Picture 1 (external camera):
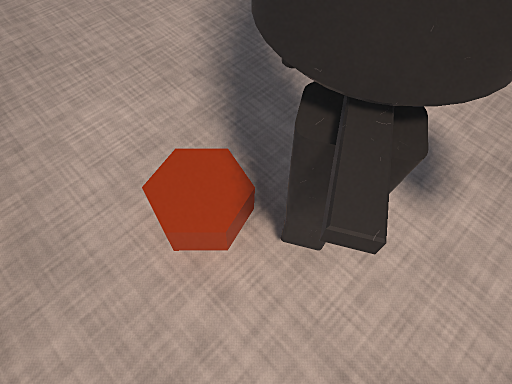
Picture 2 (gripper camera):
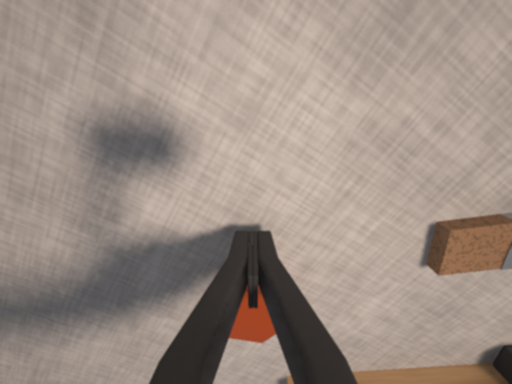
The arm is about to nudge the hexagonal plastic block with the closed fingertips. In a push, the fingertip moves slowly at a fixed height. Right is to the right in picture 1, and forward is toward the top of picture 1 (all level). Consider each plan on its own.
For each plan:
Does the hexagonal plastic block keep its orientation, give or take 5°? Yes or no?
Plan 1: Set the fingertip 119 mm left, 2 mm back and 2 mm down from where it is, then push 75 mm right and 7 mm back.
No
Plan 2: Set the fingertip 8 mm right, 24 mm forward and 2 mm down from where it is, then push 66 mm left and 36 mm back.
No
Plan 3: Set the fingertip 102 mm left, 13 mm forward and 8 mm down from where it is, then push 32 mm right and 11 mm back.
No
